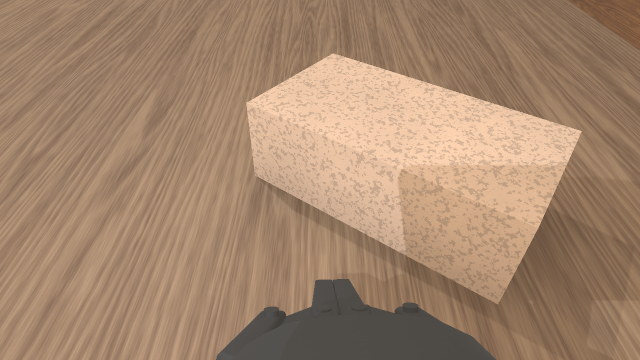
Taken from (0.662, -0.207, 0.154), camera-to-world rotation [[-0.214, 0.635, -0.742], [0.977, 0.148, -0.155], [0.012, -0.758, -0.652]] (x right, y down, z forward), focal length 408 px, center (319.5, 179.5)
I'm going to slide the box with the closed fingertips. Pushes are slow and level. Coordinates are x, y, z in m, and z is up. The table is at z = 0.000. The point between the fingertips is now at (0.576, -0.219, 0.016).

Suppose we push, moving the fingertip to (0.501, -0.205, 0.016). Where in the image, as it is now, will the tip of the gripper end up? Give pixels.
(387, 184)

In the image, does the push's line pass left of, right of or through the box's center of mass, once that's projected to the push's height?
Through it

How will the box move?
It slides along with almost no turn.

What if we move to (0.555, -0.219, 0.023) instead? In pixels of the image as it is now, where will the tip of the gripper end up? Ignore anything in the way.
(342, 251)

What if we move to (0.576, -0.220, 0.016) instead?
(330, 304)

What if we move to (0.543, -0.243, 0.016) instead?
(296, 232)

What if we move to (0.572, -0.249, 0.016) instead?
(261, 282)

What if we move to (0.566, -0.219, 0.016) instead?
(337, 284)
